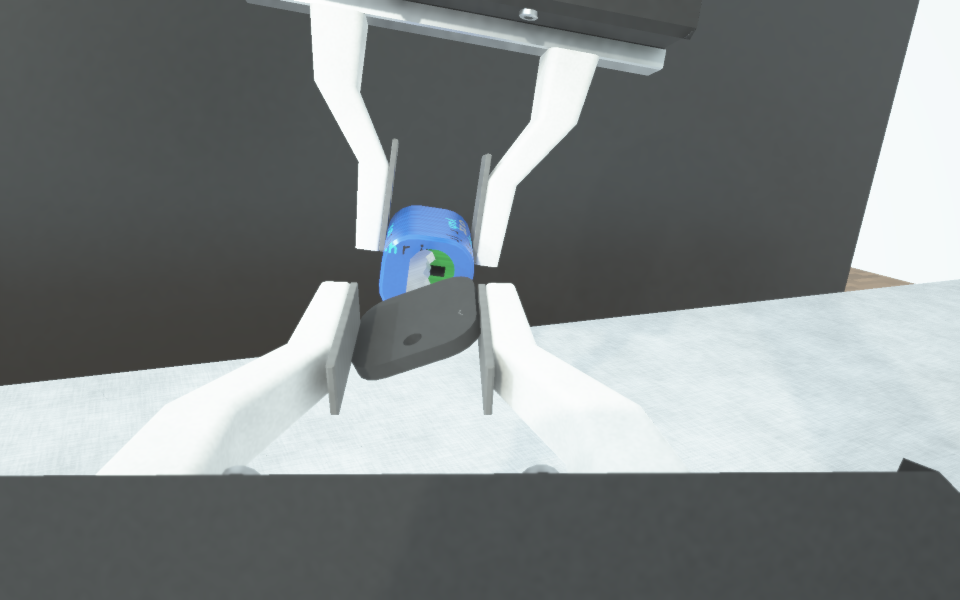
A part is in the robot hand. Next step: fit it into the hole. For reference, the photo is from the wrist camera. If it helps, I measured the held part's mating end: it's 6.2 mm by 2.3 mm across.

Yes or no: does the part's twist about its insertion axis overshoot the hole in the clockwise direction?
No
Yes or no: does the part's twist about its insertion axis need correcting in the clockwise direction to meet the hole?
Yes
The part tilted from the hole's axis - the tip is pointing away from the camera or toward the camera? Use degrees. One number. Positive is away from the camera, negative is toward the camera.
-1
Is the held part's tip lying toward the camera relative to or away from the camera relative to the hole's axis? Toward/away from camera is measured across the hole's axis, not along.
toward
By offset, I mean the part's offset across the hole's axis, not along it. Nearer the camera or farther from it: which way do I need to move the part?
Farther from it.
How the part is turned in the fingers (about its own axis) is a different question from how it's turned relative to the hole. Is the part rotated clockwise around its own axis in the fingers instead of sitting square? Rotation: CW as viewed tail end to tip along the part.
no
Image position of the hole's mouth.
(431, 270)
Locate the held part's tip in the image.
(423, 254)
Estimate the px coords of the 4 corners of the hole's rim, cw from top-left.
(419, 263), (445, 266), (444, 277), (418, 273)
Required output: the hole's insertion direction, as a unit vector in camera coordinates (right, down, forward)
[-0.05, -0.46, 0.89]
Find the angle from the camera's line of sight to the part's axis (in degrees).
25
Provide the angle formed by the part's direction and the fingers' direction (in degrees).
0
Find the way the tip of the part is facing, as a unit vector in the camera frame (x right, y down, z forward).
[-0.04, -0.47, 0.88]
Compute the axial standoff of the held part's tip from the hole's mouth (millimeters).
0.7
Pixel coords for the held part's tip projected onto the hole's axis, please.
(431, 271)
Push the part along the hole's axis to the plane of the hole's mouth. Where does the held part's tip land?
(423, 253)
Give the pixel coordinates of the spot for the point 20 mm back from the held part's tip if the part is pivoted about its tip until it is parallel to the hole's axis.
(421, 288)
